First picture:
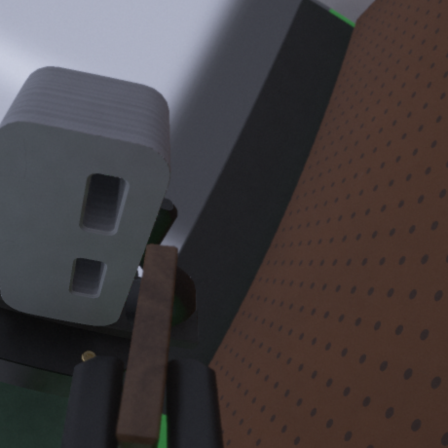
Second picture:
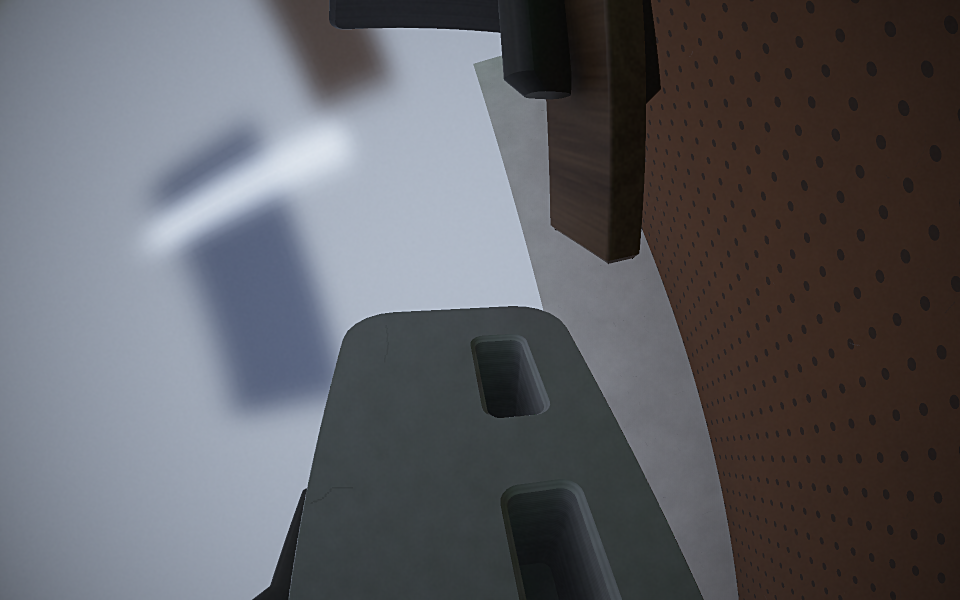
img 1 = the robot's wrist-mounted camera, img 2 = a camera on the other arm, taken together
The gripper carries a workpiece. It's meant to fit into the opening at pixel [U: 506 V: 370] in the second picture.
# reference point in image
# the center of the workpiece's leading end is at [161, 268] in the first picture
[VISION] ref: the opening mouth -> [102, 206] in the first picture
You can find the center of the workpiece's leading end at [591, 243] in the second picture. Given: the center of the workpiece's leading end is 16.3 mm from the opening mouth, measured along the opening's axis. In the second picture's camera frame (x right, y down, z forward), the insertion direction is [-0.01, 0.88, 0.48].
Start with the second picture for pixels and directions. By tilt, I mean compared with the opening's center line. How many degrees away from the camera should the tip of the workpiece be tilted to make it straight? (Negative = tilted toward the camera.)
-2°
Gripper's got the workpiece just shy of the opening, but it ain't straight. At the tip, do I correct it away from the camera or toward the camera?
Toward
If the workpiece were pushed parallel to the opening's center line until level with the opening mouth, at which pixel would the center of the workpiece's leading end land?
[576, 346]
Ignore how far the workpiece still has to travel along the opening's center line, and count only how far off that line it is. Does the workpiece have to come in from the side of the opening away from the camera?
Yes
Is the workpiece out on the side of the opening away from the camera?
Yes
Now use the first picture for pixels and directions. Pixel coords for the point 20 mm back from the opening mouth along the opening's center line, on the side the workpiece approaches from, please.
[90, 288]
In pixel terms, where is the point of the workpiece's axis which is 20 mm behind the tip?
[147, 374]
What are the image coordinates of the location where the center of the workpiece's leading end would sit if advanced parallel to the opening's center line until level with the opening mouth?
[161, 202]
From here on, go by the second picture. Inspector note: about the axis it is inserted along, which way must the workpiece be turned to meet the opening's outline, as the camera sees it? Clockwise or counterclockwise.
clockwise
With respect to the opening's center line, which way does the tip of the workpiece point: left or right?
Right
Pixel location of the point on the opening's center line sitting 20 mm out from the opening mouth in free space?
[514, 227]
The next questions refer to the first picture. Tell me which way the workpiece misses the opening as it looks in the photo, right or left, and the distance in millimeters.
Right, 11.8 millimeters
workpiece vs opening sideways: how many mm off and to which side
11.8 mm, right
